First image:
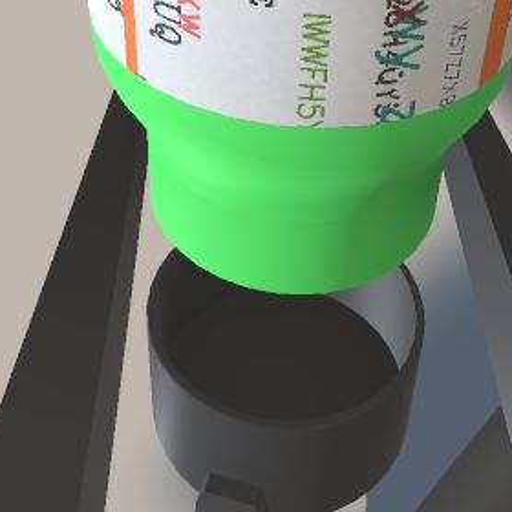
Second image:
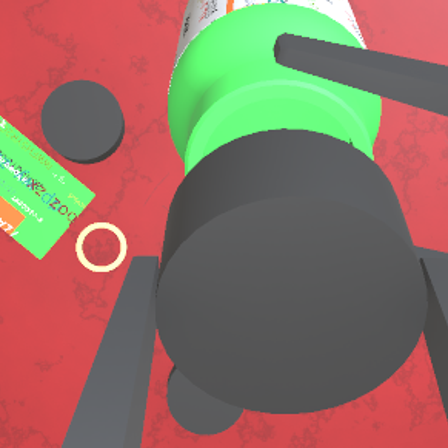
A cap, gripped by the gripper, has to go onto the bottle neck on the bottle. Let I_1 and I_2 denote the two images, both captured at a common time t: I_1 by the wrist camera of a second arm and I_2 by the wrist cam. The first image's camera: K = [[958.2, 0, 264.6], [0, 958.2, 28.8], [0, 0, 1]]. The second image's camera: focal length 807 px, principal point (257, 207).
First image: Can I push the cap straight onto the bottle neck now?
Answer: Yes. It's lined up and straight, so slide it straight on.
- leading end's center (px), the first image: (285, 303)
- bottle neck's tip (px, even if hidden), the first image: (292, 185)
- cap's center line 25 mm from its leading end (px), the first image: (280, 389)
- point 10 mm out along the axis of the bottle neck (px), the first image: (290, 229)
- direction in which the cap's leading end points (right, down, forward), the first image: [0.03, -0.83, -0.56]
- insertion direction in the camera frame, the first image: [0.03, -0.82, -0.57]
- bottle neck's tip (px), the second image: (279, 170)
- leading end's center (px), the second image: (284, 235)
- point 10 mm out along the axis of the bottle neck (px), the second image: (280, 190)
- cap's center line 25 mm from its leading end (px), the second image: (291, 309)
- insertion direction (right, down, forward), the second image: [-0.02, -0.51, 0.86]
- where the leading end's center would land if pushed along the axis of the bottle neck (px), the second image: (278, 170)
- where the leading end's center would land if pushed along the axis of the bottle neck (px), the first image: (293, 185)

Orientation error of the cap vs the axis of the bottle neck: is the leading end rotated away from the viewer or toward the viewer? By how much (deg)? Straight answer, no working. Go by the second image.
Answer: toward, 0.3°
